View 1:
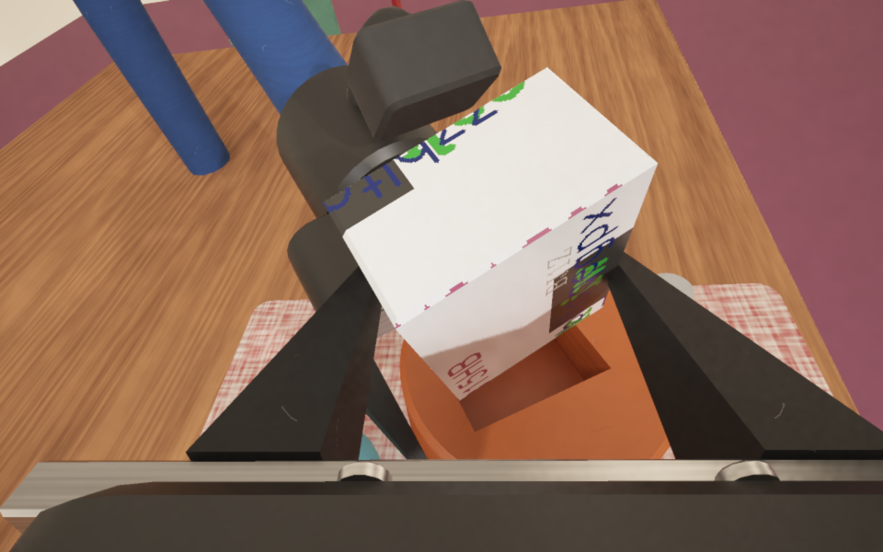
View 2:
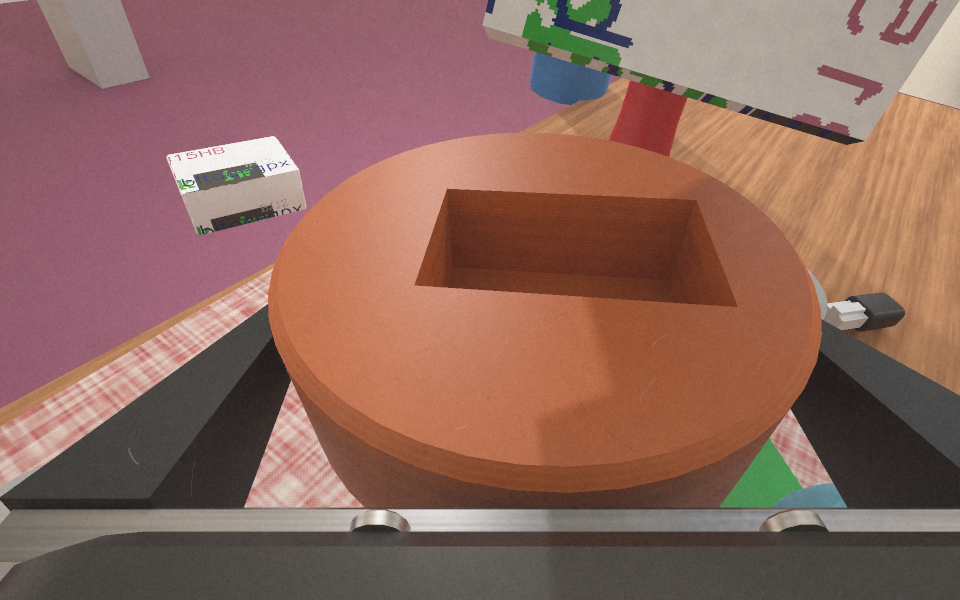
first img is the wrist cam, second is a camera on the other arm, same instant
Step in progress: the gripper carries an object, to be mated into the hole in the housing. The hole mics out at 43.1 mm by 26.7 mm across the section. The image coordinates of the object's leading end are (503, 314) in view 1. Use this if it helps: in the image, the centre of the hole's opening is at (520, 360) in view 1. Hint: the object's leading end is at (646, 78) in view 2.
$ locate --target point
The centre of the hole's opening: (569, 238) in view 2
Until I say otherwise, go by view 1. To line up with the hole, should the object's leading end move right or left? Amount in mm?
right, 6 mm
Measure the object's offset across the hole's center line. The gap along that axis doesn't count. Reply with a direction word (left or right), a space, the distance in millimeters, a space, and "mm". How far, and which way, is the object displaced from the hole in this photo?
left 6 mm
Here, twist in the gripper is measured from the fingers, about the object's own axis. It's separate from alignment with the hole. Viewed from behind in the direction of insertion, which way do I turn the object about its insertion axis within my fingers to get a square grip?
Clockwise
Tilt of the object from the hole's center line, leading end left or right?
right
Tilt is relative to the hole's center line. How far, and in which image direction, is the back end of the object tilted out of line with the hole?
5° to the left
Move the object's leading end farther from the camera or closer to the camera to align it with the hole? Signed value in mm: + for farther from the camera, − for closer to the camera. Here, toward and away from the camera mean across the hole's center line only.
3
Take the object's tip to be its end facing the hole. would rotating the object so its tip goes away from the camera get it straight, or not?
no
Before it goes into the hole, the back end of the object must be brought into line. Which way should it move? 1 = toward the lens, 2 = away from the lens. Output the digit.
2
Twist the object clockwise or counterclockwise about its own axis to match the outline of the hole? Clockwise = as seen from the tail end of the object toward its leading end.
clockwise
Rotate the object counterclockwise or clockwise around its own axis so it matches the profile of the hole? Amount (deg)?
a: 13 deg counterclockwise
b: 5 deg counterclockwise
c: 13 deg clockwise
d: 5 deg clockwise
d
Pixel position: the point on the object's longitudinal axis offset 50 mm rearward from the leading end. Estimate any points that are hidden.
(482, 199)
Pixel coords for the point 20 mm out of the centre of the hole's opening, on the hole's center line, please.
(526, 318)
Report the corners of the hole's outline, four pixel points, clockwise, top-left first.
(433, 352), (557, 302), (611, 368), (474, 432)
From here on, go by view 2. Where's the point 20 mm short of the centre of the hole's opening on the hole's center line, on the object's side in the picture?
(586, 108)
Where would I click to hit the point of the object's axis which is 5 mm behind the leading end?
(665, 31)
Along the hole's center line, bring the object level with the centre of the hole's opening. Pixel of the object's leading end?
(612, 244)
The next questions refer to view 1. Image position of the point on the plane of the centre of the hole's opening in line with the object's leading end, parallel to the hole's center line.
(499, 365)
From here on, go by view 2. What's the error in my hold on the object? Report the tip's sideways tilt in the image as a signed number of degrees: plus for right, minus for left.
-13°
